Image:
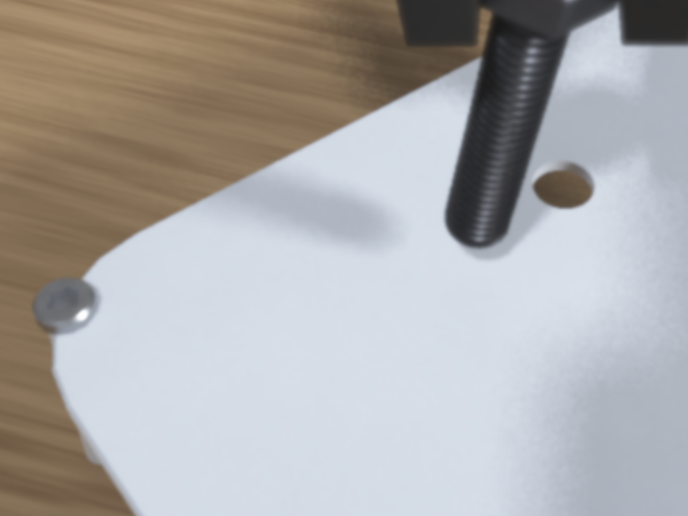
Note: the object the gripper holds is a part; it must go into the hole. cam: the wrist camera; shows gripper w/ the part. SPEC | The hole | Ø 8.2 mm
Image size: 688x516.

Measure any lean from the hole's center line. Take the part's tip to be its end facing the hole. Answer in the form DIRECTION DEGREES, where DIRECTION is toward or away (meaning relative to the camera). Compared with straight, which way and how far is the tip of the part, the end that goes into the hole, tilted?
away 7

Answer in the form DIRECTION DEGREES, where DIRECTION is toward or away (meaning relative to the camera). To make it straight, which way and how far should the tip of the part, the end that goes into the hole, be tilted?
toward 7

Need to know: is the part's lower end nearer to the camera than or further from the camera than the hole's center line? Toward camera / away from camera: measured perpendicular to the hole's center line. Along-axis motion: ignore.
nearer

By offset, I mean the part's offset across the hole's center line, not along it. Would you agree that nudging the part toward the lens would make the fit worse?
Yes

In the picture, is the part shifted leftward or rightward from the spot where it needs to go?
It's shifted leftward.

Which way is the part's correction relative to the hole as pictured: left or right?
Right

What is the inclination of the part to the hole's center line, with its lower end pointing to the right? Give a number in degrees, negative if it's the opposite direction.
-6

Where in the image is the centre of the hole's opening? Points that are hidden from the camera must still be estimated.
(563, 184)

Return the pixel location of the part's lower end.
(476, 221)

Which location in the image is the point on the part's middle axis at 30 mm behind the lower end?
(518, 69)

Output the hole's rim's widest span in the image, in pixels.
63 px

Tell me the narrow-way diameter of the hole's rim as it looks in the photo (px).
47 px

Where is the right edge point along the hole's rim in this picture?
(594, 188)

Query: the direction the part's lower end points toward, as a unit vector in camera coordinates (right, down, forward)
[-0.19, 0.61, 0.77]

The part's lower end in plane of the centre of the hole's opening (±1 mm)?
no

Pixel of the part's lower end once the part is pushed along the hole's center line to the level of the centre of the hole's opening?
(473, 261)

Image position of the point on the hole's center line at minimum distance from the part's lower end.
(569, 144)

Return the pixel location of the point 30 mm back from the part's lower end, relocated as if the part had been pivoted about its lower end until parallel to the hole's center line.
(490, 37)
